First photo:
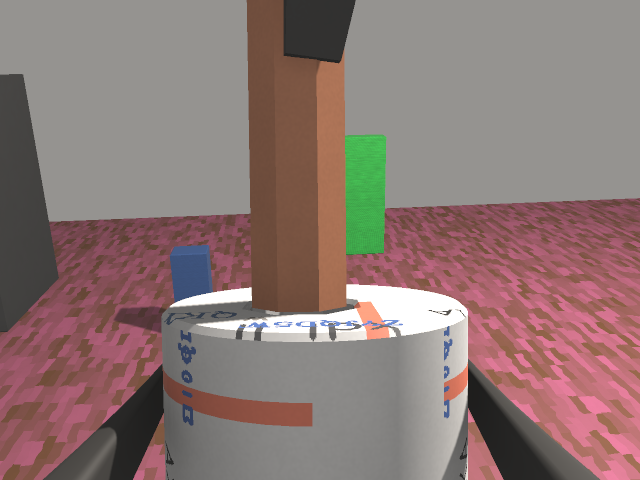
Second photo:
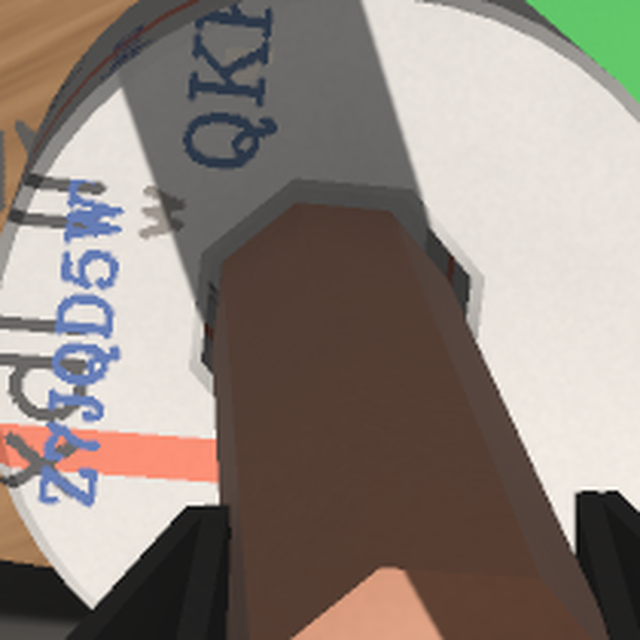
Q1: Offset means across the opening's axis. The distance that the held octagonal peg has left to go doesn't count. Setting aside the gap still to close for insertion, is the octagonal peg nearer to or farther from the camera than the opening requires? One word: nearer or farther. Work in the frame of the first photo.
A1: nearer
